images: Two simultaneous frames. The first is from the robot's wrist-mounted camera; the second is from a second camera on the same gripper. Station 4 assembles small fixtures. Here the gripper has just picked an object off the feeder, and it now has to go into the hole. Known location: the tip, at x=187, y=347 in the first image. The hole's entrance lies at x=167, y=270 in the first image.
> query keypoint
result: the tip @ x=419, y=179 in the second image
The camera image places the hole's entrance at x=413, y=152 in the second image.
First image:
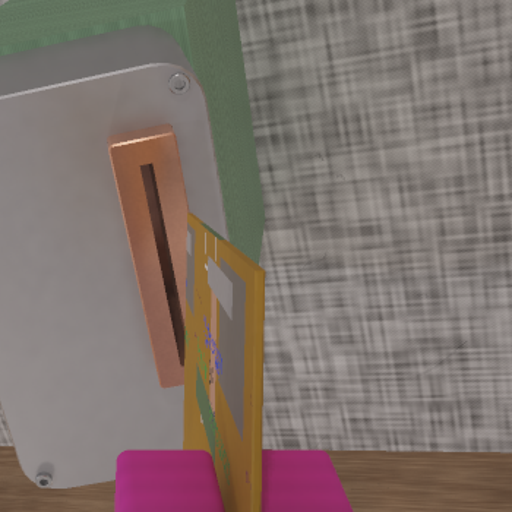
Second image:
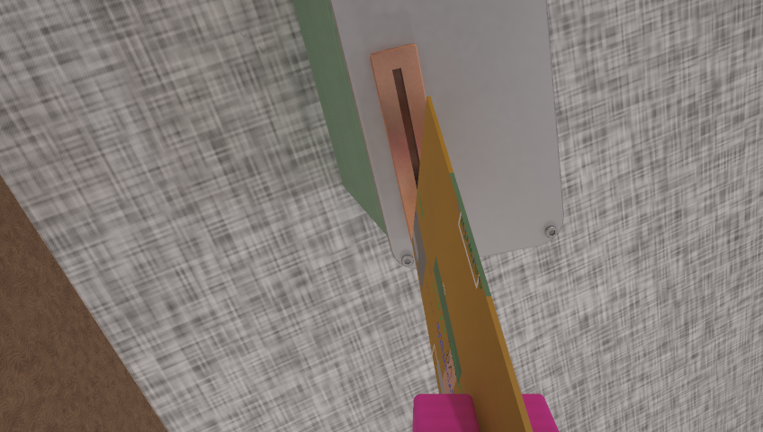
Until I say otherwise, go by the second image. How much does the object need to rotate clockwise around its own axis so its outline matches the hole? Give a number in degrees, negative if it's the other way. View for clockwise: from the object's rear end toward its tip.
-13
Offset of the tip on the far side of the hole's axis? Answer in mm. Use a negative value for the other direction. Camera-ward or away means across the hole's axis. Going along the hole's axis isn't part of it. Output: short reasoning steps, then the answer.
The second image: tip at x=419, y=179, hole at x=413, y=152
The first image: tip at x=187, y=347, hole at x=167, y=270
Let g be the gap along the axis, d the offset away from the second image's camera, and s the offset to the right in the second image
s ≈ -0.2 mm
In the second image it looks 7.8 mm out along the axis: 0.27 g + 0.96 d = 7.8
In the first image it looks 15.6 mm out along the axis: 0.53 g - 0.85 d = 15.6
Solving: g = 29.3 mm, d = -0.1 mm
=> -0.1
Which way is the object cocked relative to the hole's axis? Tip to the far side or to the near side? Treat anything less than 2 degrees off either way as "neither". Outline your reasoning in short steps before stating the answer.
If it were straight, the object would be seen about 19° from end-on
It's seen about 43° from end-on
Its rear end leans 43 - 19 = 24° to the far side, so its tip points to the near side
=> Near side
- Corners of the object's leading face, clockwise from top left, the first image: x=187, y=219, x=191, y=219, x=187, y=476, x=182, y=476
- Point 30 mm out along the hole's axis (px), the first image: x=186, y=349
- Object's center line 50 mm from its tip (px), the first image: x=212, y=436
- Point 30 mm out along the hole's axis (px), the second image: x=420, y=180
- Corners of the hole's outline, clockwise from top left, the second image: x=392, y=69, x=401, y=67, x=432, y=225, x=424, y=226
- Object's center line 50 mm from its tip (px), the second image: x=455, y=339
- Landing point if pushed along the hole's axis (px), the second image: x=413, y=152
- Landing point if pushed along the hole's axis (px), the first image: x=168, y=271
